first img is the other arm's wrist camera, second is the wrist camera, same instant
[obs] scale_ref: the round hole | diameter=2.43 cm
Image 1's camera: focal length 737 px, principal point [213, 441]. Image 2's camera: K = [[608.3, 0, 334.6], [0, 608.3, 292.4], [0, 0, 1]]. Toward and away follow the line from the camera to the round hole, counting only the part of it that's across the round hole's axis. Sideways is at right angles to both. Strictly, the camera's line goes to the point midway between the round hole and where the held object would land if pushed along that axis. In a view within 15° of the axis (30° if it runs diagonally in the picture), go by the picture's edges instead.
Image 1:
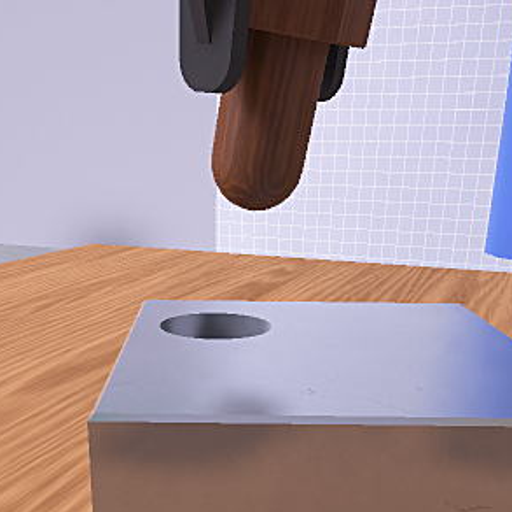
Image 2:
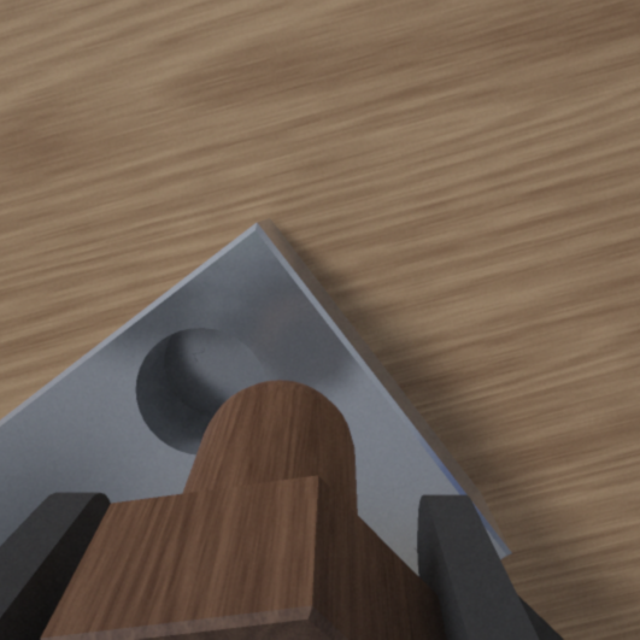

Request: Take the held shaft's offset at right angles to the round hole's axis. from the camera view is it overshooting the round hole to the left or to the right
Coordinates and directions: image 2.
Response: to the right
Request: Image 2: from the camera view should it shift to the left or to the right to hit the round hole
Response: to the left
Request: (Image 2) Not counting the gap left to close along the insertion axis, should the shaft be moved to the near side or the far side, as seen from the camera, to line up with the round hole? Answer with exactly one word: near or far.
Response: far
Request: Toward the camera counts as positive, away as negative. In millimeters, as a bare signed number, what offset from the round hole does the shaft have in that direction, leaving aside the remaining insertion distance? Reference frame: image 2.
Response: 10.4
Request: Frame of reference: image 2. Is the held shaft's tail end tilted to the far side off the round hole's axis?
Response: yes
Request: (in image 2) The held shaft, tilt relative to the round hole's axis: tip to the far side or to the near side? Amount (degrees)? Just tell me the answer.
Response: 11° to the near side
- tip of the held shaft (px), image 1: [248, 208]
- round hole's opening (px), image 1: [215, 325]
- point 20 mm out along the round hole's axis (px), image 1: [216, 229]
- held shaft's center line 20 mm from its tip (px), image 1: [266, 112]
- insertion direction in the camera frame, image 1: [-0.01, 0.93, 0.38]
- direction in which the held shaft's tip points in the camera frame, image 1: [-0.16, 0.85, 0.49]
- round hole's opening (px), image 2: [202, 392]
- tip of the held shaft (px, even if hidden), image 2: [284, 416]
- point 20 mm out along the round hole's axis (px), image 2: [174, 434]
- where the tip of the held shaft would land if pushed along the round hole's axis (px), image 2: [293, 372]
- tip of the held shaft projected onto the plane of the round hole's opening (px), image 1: [246, 310]
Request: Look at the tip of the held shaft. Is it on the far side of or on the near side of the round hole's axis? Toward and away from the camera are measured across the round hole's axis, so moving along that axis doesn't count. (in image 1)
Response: far side
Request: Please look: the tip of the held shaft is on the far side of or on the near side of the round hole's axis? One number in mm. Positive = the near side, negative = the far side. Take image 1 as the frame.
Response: -15.9
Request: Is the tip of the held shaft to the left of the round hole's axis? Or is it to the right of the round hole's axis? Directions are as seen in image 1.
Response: right
